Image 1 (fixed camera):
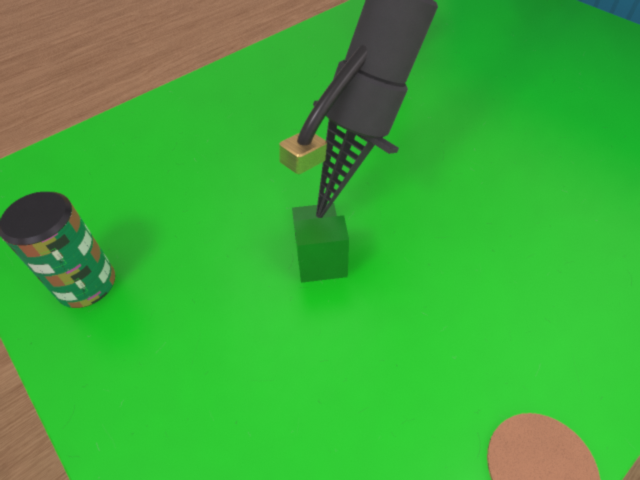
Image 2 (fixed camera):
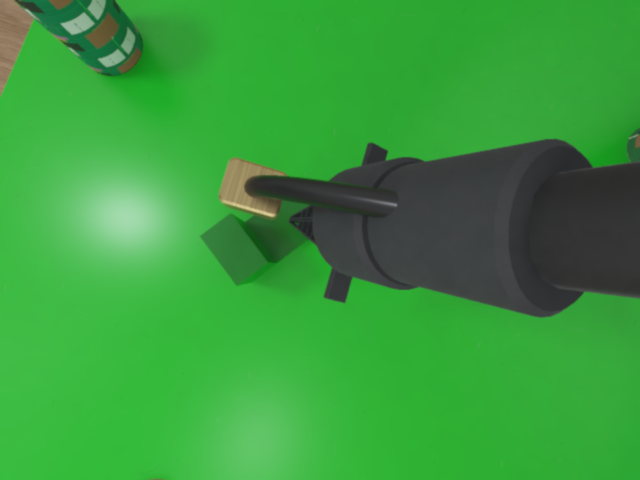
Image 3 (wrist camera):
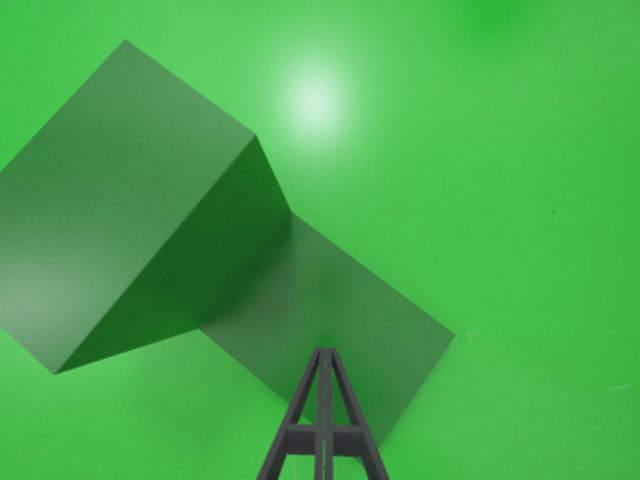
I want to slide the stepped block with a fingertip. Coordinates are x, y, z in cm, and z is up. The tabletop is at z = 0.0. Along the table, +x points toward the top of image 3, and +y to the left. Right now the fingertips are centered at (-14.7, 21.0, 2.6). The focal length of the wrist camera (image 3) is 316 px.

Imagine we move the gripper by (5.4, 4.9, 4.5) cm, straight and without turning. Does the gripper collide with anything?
Yes

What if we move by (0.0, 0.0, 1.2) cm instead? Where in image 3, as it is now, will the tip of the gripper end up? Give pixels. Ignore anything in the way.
(325, 363)

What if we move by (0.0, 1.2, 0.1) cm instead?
(284, 354)
